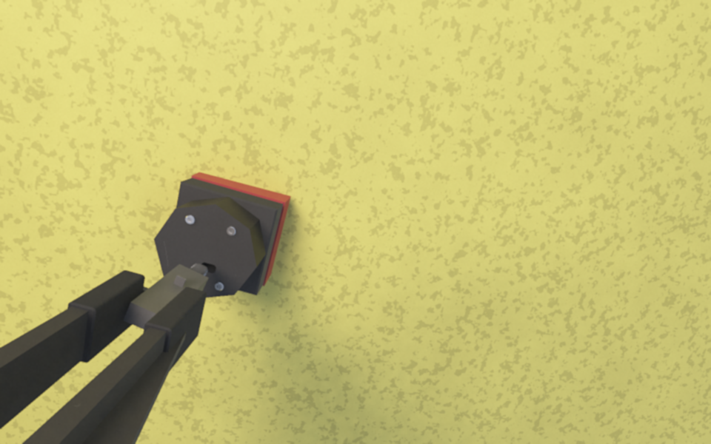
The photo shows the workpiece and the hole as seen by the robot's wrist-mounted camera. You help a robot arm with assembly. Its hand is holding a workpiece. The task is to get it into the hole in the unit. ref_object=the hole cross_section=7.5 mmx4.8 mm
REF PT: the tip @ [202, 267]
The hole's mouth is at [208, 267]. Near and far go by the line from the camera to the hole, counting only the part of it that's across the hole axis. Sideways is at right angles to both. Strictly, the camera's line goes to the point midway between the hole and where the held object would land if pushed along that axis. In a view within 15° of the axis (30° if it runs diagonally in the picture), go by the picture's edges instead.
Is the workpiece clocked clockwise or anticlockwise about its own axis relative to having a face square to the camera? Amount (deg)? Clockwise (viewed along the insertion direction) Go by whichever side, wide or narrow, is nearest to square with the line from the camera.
Anticlockwise, 20°
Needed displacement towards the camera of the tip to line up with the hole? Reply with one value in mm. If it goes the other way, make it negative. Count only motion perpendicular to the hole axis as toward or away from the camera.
-3
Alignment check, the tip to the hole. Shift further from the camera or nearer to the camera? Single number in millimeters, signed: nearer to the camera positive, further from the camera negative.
-3
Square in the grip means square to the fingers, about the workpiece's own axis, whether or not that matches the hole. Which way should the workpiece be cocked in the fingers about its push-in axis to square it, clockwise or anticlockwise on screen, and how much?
anticlockwise, 11°
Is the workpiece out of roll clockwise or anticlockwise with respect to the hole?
Clockwise
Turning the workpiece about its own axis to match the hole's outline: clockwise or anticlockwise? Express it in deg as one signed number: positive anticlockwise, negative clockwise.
11
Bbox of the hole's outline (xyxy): [200, 262, 216, 273]
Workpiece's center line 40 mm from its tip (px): [158, 308]
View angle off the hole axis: 30°
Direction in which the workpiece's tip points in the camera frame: [0.00, -0.26, 0.97]
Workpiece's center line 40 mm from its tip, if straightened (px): [158, 308]
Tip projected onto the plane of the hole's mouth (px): [209, 260]
